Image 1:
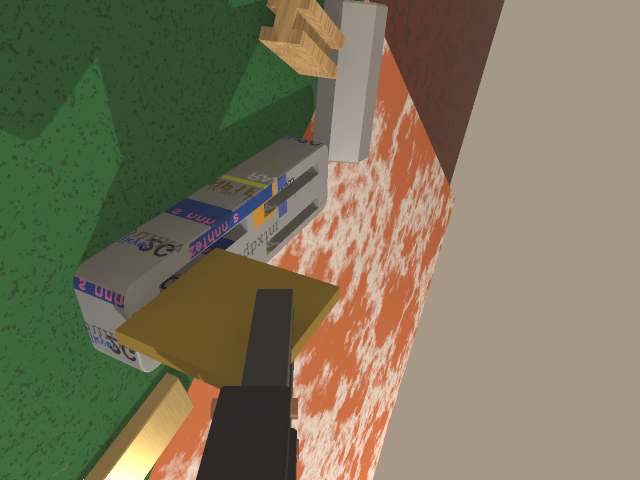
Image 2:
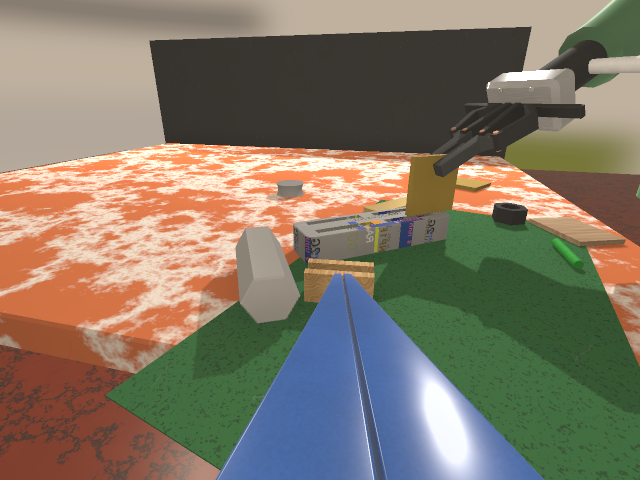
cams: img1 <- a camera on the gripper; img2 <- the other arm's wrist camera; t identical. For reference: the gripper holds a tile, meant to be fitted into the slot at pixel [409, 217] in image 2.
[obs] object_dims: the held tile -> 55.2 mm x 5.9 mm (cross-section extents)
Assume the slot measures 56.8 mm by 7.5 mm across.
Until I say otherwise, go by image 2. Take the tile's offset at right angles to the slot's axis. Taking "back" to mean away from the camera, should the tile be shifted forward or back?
forward
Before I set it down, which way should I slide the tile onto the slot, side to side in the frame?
Left
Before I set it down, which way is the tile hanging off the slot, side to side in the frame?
Right
